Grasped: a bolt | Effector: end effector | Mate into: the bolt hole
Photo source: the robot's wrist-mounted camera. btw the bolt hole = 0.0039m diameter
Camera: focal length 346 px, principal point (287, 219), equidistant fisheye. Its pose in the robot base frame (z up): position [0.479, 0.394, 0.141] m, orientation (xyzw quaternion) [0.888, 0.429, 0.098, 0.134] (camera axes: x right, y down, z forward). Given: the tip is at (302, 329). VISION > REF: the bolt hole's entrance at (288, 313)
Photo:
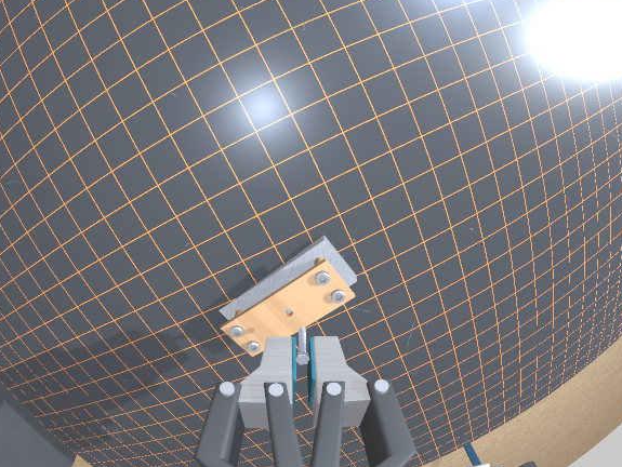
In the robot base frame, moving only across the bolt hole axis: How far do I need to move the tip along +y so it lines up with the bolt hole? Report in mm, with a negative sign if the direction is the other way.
-4
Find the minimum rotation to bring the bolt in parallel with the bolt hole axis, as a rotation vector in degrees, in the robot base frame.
[3, 7, 1]
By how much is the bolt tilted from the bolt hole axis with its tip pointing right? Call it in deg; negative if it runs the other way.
2
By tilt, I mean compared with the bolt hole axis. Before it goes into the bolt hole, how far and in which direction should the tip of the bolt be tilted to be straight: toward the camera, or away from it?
8° toward the camera
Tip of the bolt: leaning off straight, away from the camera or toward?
Away
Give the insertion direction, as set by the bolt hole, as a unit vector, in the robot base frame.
[0.00, 0.08, -1.00]
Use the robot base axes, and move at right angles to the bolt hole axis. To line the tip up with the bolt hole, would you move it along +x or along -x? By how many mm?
4 mm -x
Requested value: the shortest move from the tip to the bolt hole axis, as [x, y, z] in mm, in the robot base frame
[-3.9, -4.2, -0.3]
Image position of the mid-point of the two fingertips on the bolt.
(301, 353)
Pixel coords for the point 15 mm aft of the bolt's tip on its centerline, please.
(302, 350)
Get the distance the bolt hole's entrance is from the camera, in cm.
15.2 cm
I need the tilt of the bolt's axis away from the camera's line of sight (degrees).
32
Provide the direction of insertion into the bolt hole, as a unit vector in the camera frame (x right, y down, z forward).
[0.00, -0.37, 0.93]
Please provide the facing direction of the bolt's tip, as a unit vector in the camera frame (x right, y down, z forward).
[0.04, -0.24, 0.97]
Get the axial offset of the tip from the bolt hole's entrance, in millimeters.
11
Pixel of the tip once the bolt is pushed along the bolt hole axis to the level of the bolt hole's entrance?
(301, 313)
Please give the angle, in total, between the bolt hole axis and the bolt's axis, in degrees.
8
